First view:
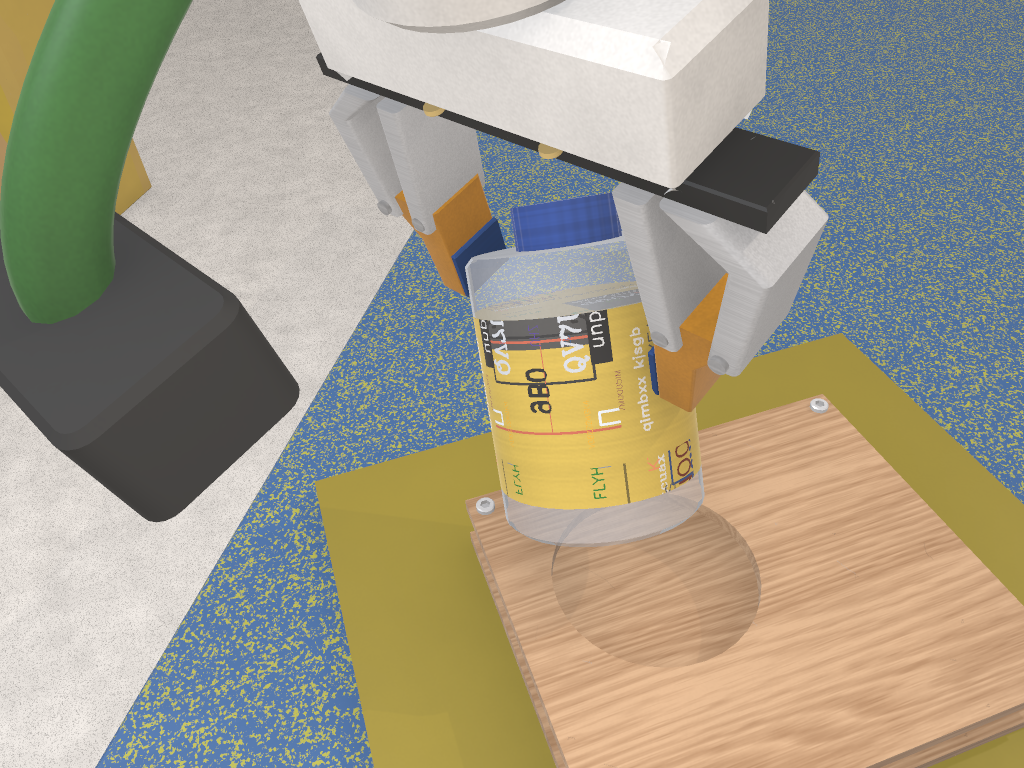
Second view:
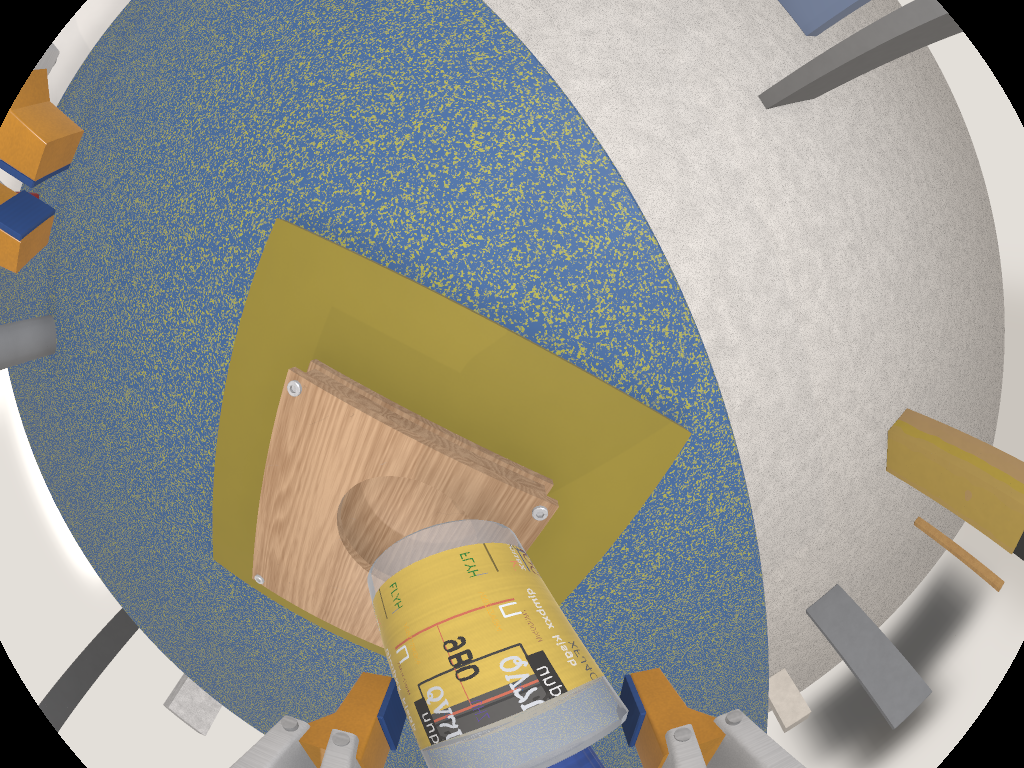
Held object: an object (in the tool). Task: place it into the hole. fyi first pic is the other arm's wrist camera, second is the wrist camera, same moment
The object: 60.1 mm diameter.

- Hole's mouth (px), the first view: [654, 571]
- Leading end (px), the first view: [604, 506]
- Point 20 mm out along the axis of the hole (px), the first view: [659, 531]
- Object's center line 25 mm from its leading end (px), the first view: [593, 428]
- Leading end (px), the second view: [444, 566]
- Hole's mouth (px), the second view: [404, 539]
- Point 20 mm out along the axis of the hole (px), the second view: [392, 570]
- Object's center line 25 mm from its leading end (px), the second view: [467, 622]
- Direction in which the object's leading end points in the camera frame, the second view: [-0.42, -0.48, 0.77]
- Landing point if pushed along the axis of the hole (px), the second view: [449, 542]
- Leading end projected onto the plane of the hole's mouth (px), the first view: [602, 537]
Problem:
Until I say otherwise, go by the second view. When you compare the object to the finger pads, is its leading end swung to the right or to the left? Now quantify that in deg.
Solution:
Left, 24.0°
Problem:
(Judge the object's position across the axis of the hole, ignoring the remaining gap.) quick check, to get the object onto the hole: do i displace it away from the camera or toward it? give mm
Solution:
away from the camera, 7 mm
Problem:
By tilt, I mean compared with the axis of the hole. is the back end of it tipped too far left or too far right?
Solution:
right
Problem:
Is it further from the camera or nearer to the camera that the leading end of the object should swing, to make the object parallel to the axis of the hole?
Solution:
Further
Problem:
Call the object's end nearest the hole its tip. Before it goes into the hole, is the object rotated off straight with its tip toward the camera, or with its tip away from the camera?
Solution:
It's rotated with its tip toward the camera.
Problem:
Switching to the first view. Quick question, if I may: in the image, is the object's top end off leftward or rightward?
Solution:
It is off 10.7° leftward.
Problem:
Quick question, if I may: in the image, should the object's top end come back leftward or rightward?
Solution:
It should come back 10.7° rightward.
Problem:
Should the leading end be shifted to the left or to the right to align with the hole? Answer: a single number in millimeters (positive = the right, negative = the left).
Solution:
17
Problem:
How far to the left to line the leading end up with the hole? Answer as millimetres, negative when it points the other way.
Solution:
-17
